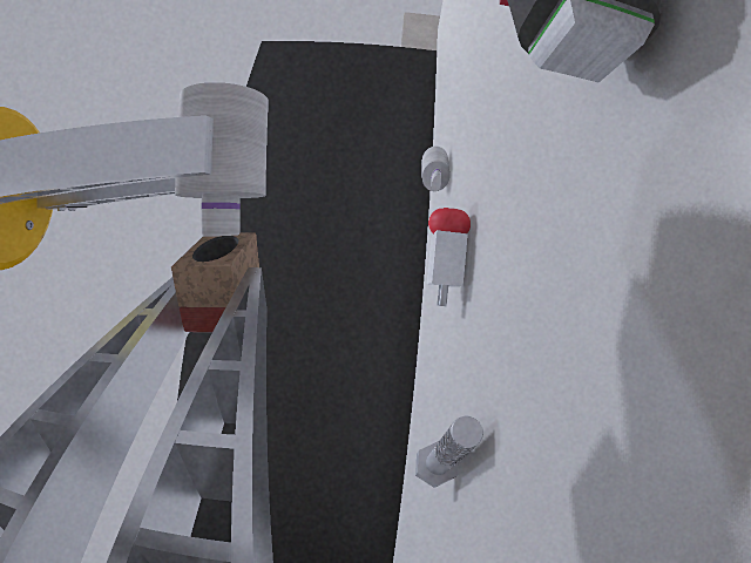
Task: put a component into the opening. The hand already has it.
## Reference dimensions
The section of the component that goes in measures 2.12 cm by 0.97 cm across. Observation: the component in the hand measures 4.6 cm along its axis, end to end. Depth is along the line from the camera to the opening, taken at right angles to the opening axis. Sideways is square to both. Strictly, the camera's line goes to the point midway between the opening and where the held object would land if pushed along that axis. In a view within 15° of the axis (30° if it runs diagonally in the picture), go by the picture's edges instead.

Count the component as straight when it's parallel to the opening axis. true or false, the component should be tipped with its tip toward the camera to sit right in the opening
false

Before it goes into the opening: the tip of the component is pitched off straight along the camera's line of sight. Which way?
Toward the lens

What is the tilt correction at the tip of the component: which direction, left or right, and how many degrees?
Right, 6.6°

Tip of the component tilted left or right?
Left

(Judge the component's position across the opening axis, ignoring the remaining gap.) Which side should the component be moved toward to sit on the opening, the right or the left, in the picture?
left
